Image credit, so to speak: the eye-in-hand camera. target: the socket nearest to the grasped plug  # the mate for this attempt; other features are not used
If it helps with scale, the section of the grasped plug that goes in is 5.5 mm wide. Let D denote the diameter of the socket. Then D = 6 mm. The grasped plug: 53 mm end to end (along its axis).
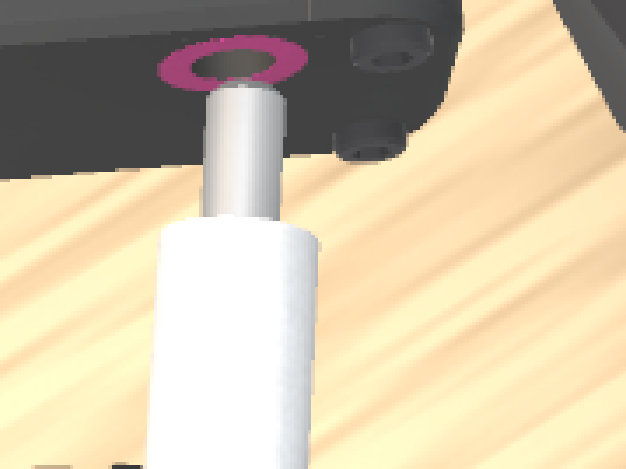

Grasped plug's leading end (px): (247, 88)
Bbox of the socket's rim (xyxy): [190, 48, 275, 79]
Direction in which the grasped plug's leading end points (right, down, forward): [0.07, -0.97, 0.22]
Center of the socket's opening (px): (232, 64)
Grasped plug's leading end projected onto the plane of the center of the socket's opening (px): (244, 63)
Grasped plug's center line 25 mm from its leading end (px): (227, 437)
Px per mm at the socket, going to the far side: 5.0
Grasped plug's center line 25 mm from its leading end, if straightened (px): (279, 436)
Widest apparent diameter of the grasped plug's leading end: 55 px
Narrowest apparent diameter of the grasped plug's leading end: 18 px

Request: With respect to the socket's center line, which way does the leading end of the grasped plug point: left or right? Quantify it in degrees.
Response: Right, 8°

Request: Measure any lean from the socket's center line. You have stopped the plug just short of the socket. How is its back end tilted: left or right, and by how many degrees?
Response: Left, 8°
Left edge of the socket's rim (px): (189, 68)
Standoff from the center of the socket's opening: 1.8 mm
